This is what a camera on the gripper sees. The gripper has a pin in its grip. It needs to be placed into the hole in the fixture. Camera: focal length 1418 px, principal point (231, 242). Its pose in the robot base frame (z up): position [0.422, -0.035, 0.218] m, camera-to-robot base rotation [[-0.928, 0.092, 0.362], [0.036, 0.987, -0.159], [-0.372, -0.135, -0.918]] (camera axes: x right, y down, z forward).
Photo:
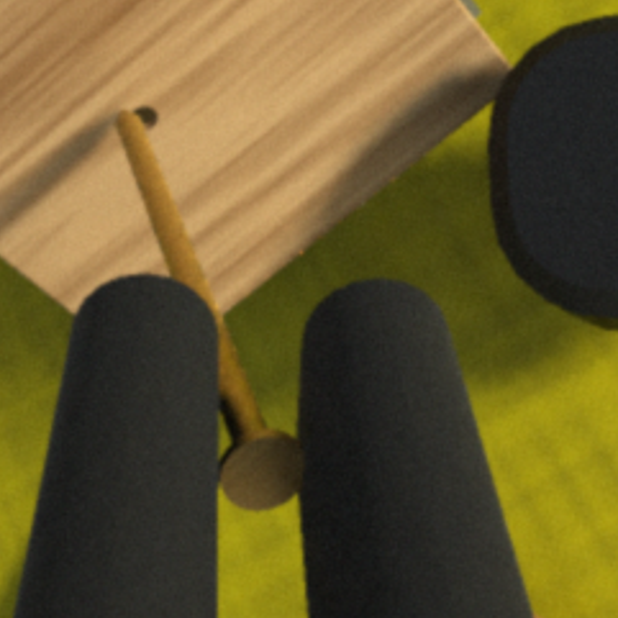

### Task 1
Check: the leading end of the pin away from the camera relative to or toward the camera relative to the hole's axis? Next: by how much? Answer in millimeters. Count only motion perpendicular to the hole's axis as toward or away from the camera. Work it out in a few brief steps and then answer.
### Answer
Leading end at (123, 110), hole at (143, 118)
Gap along the axis ≈ 0.2 mm
Pushed straight in, it lands at (122, 109)
Its miss has a component of 15.2 px toward the camera
Scale that way ≈ 7.61 px/mm
Offset = 15.2 / 7.61 = 2.0 mm
So: Toward, 2.0 mm
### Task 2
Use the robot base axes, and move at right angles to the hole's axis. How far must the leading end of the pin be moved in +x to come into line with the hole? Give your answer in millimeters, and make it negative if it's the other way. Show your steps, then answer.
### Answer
Move right ≈ 1.9 mm, along [-0.89, -0.29, -0.34]
Move away from the camera ≈ 2.0 mm, along [0.07, 0.67, -0.74]
x: 1.9 × -0.89 + 2.0 × 0.07 = -1.6 mm
So: -1.6
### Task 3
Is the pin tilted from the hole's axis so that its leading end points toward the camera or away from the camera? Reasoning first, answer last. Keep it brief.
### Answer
Leading end at (123, 110)
50 mm back along its center line: (209, 332)
If it were straight, that would be at (215, 396)
The difference has a component of 58.8 px toward the camera
At about 9.01 px/mm, that's 58.8 / 9.01 = 6.5 mm
Its back end leans asin(6.5 / 50) = 7° that way, so its leading end points away from the camera
So: Away
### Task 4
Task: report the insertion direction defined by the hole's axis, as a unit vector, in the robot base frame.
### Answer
[0.44, -0.69, -0.58]
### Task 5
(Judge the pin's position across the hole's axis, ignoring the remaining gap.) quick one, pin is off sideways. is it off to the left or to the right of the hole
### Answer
to the left
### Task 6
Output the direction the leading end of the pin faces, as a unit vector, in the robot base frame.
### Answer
[0.47, -0.59, -0.66]
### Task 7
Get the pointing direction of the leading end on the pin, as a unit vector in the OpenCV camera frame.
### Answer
[-0.21, -0.45, 0.87]
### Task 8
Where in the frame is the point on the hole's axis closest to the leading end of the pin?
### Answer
(144, 119)
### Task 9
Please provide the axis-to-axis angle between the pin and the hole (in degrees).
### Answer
8°
